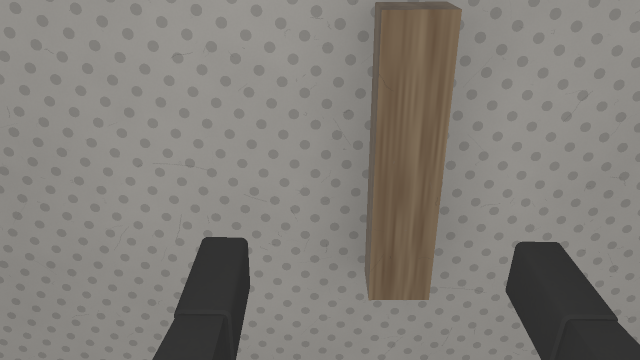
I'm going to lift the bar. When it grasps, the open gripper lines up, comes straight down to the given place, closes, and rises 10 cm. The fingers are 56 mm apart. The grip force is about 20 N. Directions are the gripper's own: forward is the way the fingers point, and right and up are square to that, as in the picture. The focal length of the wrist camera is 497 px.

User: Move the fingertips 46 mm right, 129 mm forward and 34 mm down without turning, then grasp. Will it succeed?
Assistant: No.

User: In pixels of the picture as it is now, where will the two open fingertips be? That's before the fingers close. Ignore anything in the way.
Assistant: (382, 162) and (499, 164)

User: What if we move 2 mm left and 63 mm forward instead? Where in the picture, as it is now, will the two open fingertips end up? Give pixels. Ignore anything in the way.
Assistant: (267, 149) and (437, 152)

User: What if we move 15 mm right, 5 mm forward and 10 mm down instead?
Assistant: (319, 289) and (559, 292)
